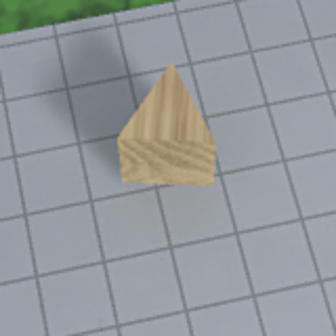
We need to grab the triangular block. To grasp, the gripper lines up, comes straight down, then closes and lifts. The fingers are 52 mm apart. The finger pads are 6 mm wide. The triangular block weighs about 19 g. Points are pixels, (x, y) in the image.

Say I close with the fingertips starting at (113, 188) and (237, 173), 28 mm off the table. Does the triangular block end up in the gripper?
No
